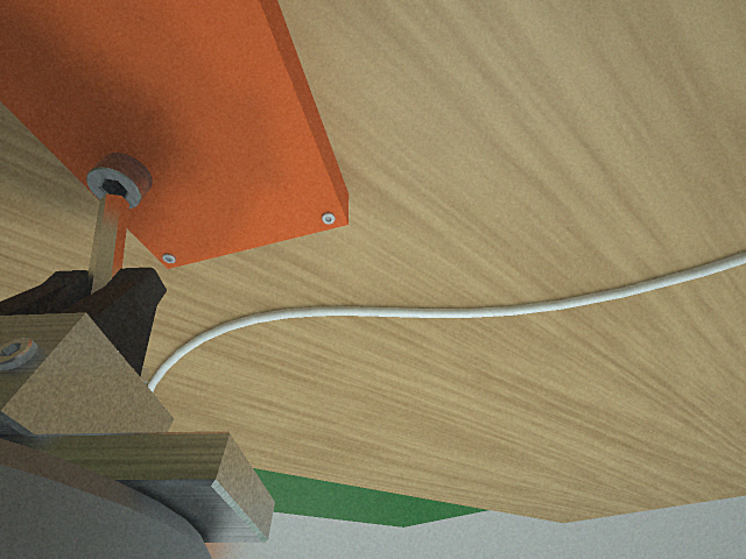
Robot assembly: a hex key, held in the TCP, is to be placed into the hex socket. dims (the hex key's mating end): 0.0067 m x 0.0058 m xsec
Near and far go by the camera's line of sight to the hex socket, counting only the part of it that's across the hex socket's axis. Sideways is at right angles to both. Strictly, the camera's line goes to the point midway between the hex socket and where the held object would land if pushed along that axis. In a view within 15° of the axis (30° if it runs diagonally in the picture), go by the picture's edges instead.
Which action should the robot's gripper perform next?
Swing the hex key's rear end 20.8° left and 3.5° to the near side, pivoting on its tip. Roll it 12.5° counterclockwise, as seen from its rear end. Shift the hex key 1.9 mm left and 3.8 mm to the far side. Then push it straight in.
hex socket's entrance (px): (113, 190)
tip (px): (115, 200)
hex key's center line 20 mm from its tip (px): (106, 263)
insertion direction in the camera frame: [-0.01, -0.72, 0.69]
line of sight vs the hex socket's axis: 45.3°
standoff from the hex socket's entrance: 6.7 mm
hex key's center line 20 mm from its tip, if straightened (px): (74, 248)
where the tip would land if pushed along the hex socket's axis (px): (126, 187)
